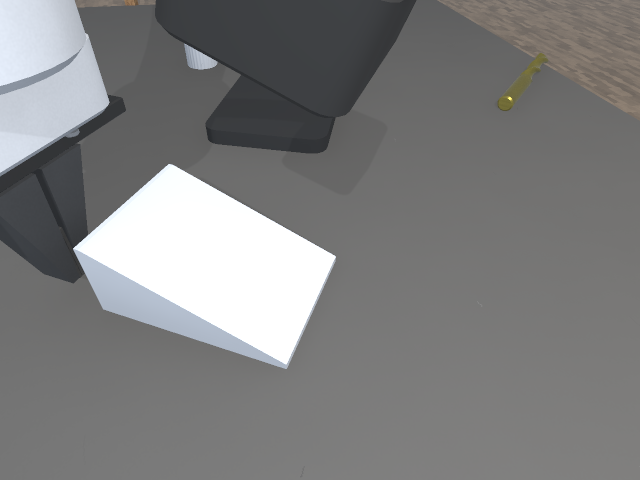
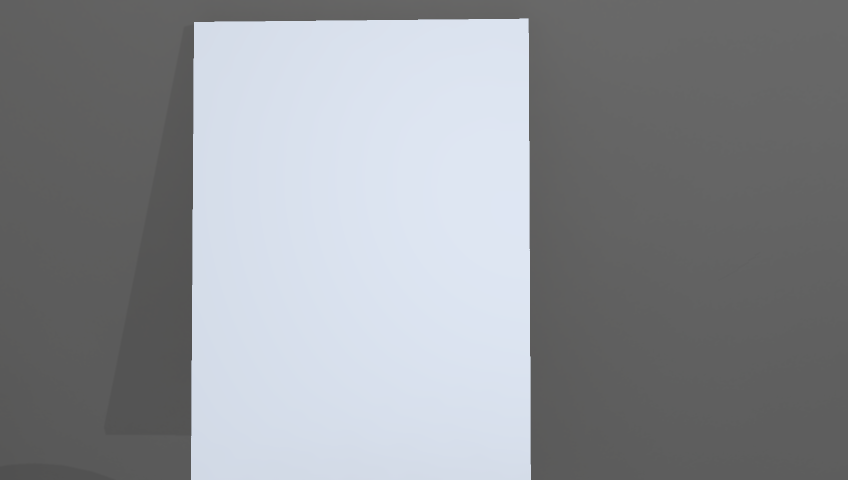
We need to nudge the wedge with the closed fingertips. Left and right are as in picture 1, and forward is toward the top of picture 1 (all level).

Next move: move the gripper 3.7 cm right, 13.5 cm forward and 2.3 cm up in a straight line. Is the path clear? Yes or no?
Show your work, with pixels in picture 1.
Path of the gripper's tip: (68, 271) to (213, 81)
Height above the table: 0.9 cm to 3.2 cm
Nothing is in the way.
Answer: Yes
